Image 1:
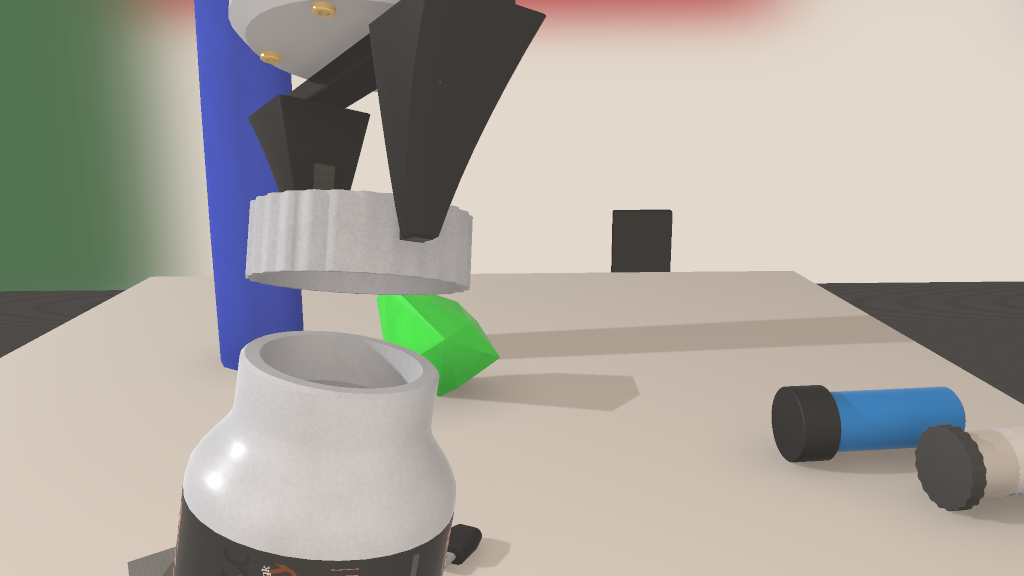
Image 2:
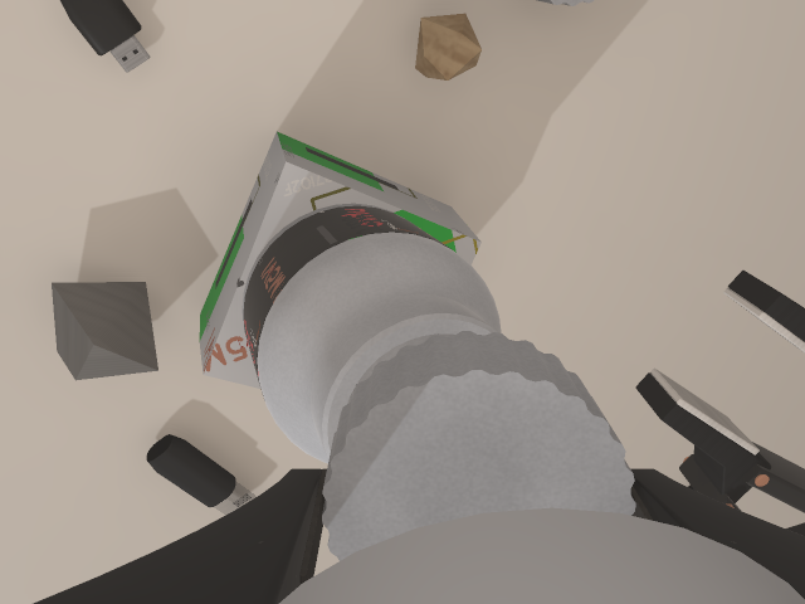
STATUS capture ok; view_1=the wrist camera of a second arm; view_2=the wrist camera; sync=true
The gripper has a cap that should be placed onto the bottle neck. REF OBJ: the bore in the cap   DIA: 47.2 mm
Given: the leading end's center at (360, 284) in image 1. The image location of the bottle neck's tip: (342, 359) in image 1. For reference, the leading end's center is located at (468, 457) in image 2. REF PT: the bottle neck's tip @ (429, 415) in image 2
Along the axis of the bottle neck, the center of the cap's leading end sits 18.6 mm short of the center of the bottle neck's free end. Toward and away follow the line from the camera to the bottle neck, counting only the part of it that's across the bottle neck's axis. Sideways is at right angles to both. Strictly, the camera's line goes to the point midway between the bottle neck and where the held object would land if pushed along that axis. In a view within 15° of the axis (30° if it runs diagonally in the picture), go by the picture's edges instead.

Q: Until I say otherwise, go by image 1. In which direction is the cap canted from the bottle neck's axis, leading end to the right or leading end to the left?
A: right

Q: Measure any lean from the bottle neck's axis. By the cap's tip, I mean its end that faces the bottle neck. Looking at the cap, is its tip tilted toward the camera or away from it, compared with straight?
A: toward

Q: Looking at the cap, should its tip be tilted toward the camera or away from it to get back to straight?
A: away
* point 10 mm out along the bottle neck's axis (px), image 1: (348, 318)
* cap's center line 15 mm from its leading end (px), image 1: (363, 220)
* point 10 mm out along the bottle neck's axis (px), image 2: (447, 440)
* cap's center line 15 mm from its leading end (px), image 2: (477, 507)
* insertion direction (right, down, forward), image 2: [-0.33, -0.33, 0.88]
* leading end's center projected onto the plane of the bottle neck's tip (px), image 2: (431, 409)
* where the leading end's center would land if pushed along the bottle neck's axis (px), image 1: (349, 360)
